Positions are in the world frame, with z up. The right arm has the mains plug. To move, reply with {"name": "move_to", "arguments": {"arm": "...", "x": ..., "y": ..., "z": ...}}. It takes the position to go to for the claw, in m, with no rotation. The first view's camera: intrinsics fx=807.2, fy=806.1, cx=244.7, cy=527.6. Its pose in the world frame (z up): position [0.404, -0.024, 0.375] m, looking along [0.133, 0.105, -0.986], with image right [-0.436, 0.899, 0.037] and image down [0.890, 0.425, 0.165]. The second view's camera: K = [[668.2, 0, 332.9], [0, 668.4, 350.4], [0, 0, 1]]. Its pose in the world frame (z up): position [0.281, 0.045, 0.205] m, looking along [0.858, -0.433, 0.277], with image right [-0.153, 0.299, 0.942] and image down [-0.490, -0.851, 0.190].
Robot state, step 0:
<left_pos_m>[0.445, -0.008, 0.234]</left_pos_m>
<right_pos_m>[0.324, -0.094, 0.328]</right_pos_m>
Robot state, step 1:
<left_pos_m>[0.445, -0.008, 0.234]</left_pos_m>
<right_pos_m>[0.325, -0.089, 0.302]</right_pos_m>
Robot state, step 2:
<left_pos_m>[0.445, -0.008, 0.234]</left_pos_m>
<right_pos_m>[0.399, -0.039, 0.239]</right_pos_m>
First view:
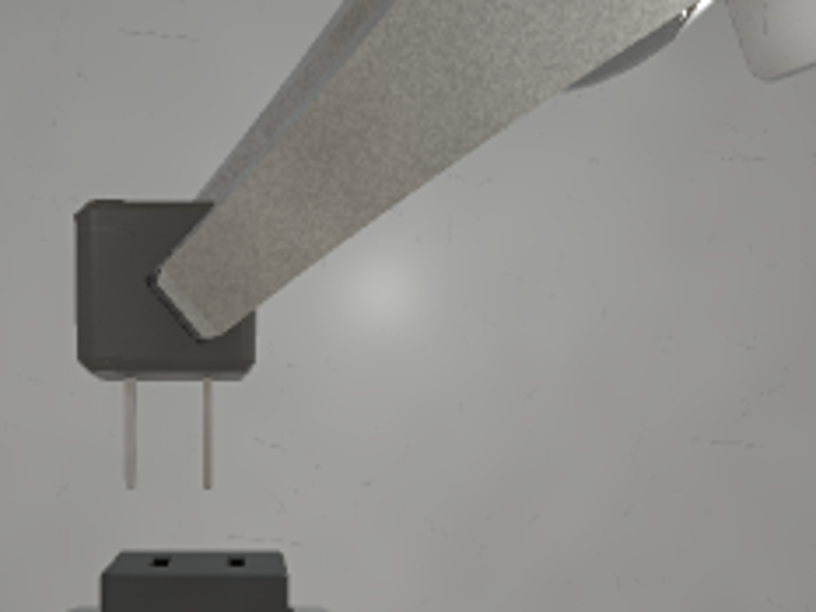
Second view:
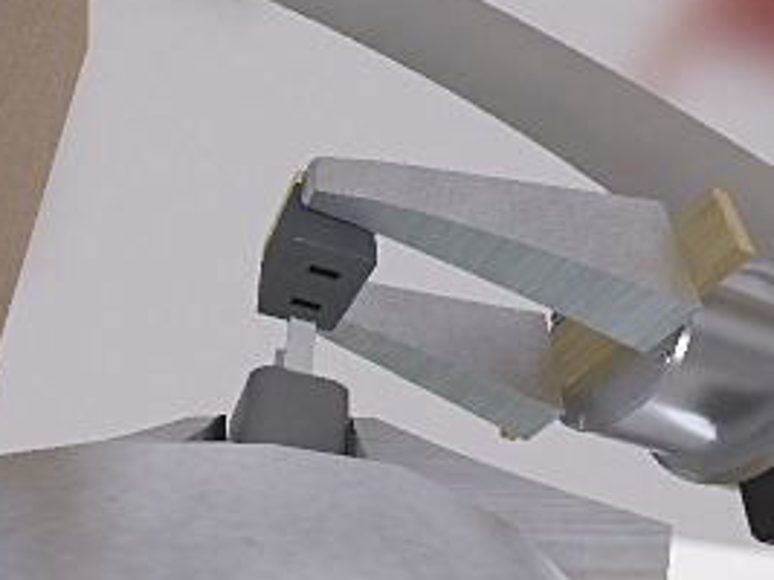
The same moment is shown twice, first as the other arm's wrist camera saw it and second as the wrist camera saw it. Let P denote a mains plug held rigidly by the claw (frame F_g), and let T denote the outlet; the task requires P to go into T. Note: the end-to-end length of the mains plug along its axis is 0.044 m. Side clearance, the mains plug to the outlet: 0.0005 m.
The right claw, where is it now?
[0.399, -0.039, 0.239]
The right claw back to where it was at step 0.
{"name": "move_to", "arguments": {"arm": "right", "x": 0.324, "y": -0.094, "z": 0.328}}
